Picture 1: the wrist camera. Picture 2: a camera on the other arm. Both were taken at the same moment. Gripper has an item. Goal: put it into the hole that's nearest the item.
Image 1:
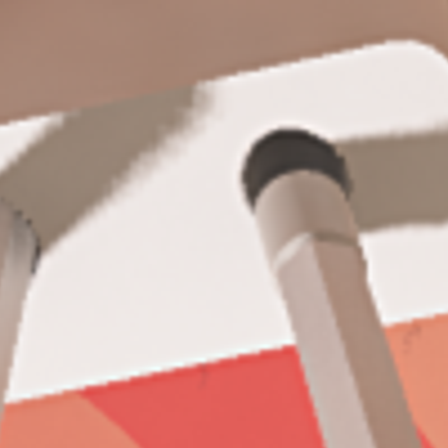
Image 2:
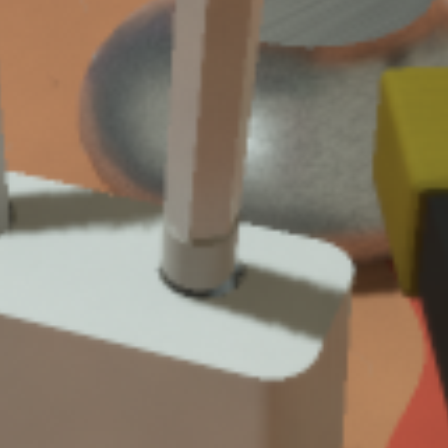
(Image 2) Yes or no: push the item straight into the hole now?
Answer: No. Tilt the item's rear end 3 deg left and 15 deg to the far side, pivoting on its leading end. Shift the item 0.5 mm right and 1.6 mm to the far side. Then guide it straight in.
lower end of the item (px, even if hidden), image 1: (299, 208)
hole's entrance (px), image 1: (294, 182)
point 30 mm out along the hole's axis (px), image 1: (296, 329)
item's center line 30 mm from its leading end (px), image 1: (361, 408)
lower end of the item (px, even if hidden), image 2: (197, 264)
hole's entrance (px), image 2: (201, 269)
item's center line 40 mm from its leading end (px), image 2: (215, 56)
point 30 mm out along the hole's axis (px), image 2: (201, 80)
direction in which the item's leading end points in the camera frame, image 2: [-0.01, 0.63, 0.77]
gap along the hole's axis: 2.3 mm
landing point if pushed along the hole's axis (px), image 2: (197, 277)
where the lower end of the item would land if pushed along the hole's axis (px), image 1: (299, 198)
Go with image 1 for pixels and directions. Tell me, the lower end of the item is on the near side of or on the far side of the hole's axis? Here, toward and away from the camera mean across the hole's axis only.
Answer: far side
